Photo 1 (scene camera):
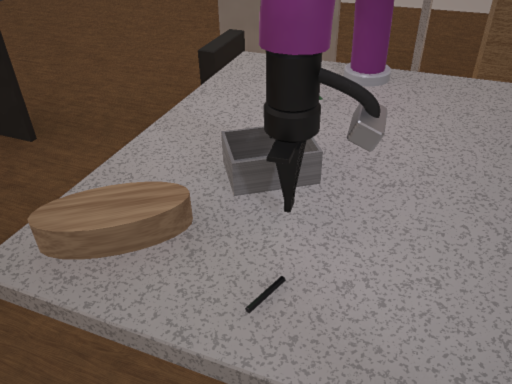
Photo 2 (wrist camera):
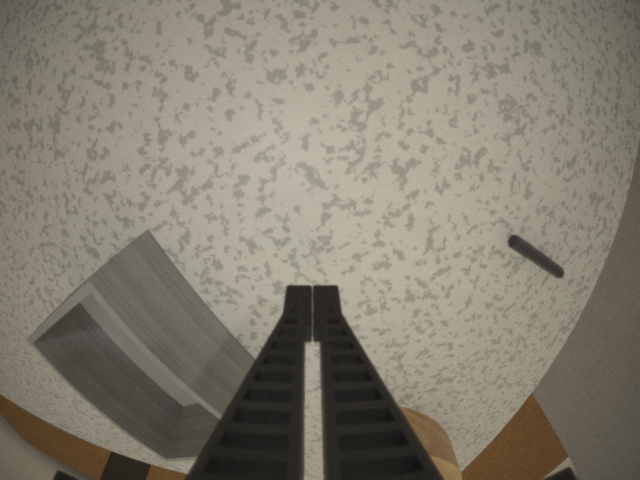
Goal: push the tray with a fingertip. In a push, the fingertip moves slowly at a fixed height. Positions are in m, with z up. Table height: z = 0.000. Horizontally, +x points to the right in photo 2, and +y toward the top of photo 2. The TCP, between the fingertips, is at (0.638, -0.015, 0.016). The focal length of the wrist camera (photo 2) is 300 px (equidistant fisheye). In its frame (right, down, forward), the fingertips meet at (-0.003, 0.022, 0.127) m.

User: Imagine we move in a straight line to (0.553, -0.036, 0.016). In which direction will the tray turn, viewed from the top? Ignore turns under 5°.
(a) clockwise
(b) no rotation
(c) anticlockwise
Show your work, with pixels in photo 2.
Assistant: The push goes from (312, 292) to (148, 321).
In photo 2, it goes mostly left.
The center of mass is at (154, 361). Projected to the push's height, it's at (157, 357).
The push's line passes above the center of mass.
Pushing left, above the center of mass, turns it counterclockwise.
Answer: c
